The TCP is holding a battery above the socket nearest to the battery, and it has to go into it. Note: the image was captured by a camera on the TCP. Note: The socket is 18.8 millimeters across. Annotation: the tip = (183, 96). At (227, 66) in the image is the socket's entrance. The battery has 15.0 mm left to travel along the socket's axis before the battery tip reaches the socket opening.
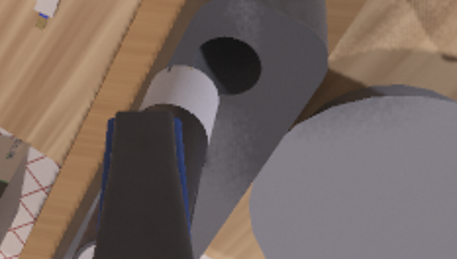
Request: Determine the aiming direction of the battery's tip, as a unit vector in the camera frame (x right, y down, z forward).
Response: [0.22, -0.35, 0.91]
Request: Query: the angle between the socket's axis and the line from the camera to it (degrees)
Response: 33
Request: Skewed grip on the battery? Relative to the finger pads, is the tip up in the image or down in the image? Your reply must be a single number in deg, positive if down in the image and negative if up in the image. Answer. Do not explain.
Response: 0
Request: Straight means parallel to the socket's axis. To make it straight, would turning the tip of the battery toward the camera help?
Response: Yes
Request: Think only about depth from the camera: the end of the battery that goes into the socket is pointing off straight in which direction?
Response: Away from the camera
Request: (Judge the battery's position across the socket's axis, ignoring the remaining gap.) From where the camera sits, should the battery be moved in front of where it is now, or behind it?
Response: in front
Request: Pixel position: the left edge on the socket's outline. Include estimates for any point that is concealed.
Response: (193, 58)
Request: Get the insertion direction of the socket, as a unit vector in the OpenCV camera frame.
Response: [0.20, -0.43, 0.88]
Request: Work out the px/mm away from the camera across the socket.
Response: 3.1
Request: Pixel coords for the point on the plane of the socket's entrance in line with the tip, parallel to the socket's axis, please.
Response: (191, 65)
